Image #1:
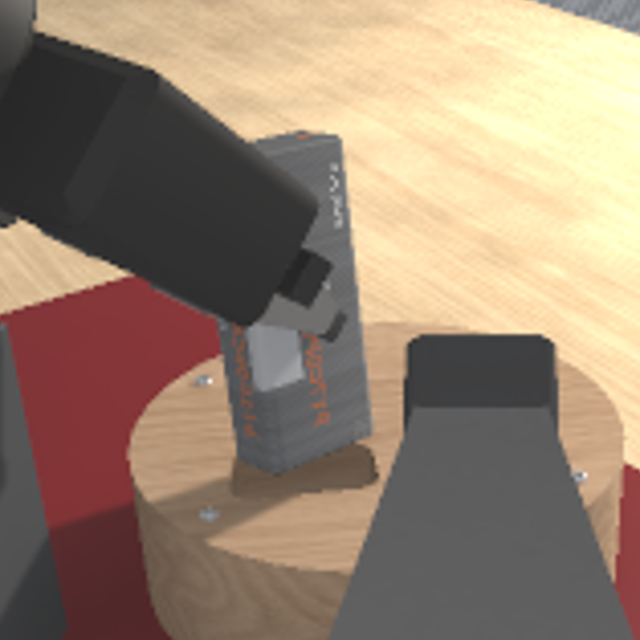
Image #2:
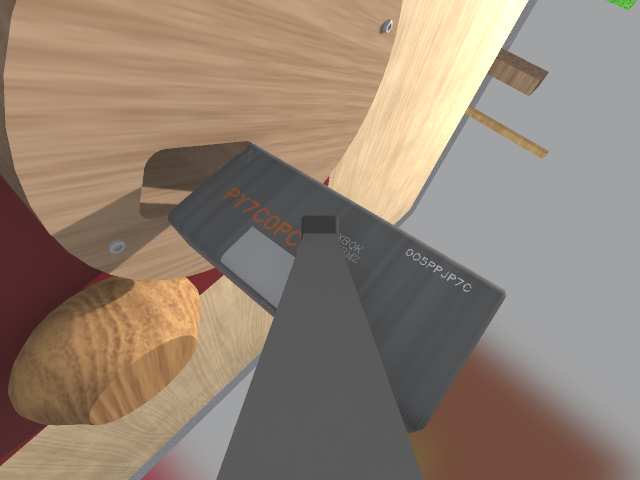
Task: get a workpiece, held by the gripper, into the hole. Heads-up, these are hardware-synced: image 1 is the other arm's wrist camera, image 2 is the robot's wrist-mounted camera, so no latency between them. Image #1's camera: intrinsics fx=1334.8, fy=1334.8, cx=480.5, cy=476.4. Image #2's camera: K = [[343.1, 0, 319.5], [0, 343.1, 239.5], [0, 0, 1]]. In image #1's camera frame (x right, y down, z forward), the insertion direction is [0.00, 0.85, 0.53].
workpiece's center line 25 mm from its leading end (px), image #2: (284, 239)
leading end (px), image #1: (307, 447)
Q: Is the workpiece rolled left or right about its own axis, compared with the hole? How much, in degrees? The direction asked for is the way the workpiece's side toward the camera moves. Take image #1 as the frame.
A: 35 degrees right
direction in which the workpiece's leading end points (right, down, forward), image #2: [-0.76, -0.51, 0.41]
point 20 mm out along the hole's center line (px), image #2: (249, 219)
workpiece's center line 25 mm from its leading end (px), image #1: (294, 350)
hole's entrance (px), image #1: (303, 470)
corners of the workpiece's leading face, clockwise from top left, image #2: (165, 214), (251, 142), (265, 179), (192, 245)
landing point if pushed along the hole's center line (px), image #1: (309, 472)
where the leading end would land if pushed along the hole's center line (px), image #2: (205, 180)
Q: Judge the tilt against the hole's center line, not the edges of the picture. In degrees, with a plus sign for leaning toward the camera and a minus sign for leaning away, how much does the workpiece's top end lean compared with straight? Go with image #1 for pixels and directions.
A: -8°
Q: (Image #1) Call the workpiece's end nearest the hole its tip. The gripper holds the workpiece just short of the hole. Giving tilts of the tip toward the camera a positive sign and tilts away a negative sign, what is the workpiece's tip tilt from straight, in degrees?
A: +8°
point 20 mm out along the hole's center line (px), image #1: (297, 399)
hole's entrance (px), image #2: (202, 178)
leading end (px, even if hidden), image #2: (221, 194)
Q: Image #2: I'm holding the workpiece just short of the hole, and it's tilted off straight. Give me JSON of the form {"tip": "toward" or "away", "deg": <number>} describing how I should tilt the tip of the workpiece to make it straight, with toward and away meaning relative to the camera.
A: {"tip": "toward", "deg": 8}
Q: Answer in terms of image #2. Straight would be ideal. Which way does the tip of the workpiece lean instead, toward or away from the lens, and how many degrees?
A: Away from the lens, 8°
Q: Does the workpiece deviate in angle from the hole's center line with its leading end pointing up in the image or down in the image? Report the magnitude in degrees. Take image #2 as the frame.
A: 5 degrees down
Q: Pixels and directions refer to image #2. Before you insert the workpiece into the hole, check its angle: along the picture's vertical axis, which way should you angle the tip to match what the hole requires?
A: Up
